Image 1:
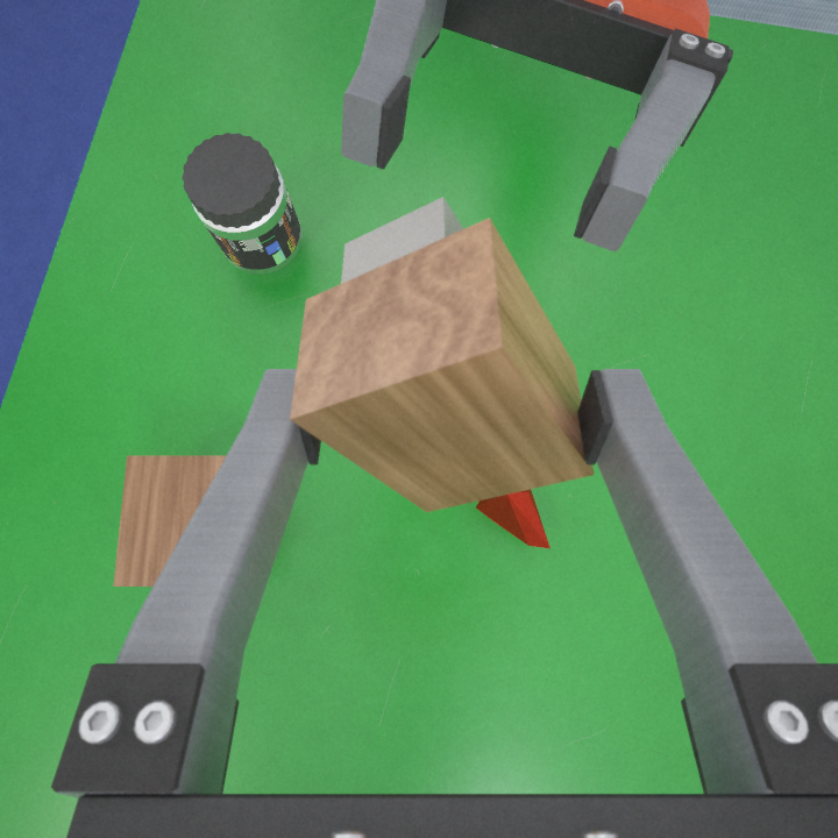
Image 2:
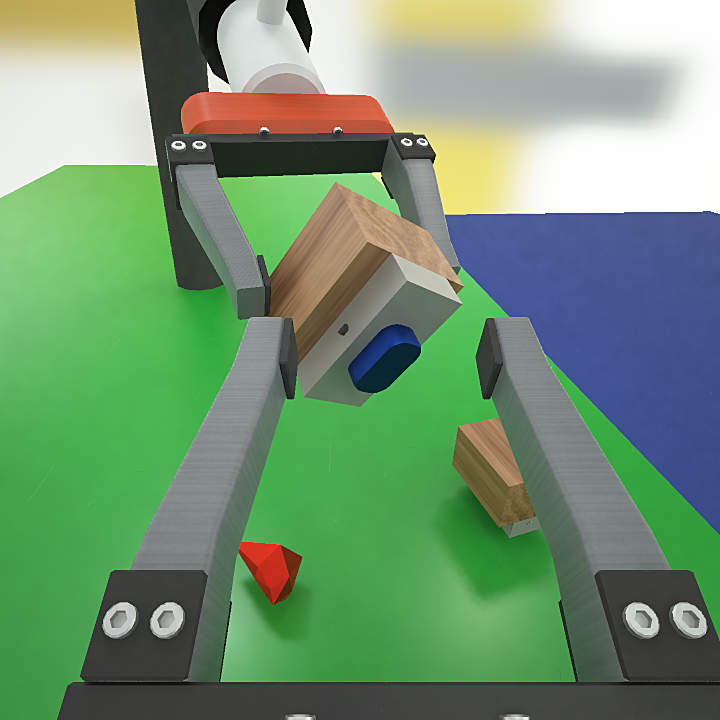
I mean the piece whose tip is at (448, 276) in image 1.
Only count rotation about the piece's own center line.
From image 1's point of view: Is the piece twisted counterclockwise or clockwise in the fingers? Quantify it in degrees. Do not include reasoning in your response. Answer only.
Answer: counterclockwise, 30°
